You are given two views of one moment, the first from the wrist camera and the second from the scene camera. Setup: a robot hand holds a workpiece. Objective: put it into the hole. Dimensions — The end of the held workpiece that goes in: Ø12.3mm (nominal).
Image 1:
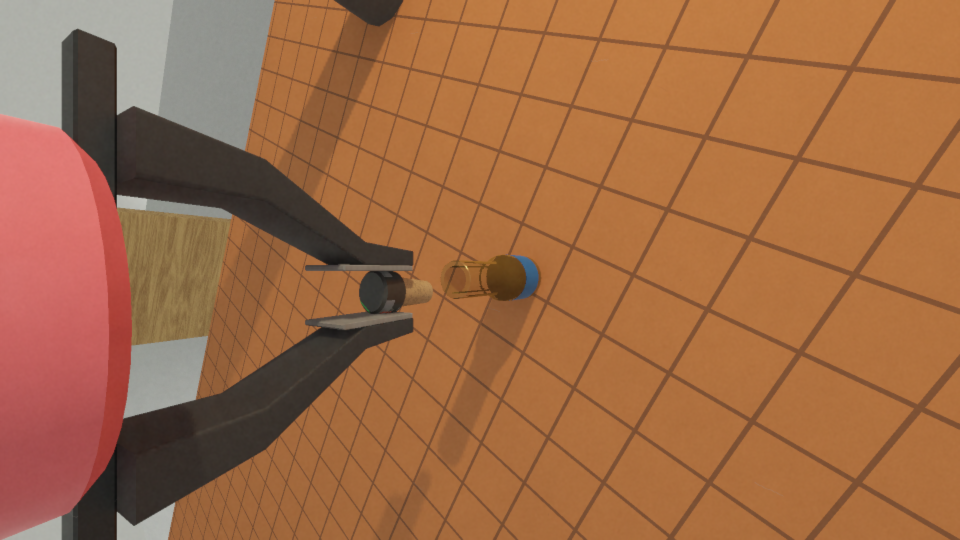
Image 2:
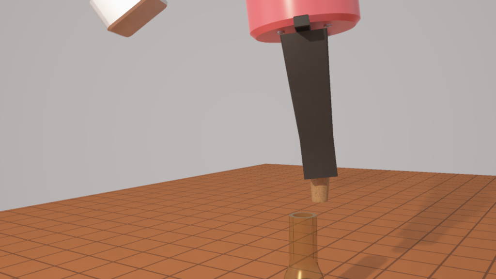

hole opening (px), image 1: (454, 279)
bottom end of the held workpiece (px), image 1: (424, 291)
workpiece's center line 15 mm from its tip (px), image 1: (399, 291)
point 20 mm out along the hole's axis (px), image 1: (424, 280)
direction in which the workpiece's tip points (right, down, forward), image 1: [0.58, 0.05, 0.81]
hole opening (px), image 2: (302, 215)
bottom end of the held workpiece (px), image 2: (319, 200)
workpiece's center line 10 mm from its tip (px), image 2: (319, 185)
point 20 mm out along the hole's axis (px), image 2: (302, 183)
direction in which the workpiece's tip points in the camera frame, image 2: [0.02, 0.99, 0.10]
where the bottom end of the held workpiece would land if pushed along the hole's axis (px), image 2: (320, 213)
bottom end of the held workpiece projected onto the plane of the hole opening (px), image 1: (437, 291)

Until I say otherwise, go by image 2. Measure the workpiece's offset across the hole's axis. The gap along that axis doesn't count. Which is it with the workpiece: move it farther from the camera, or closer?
Move it closer to the camera, 5.2 mm.

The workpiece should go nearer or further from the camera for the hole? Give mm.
Nearer, 5.2 mm.
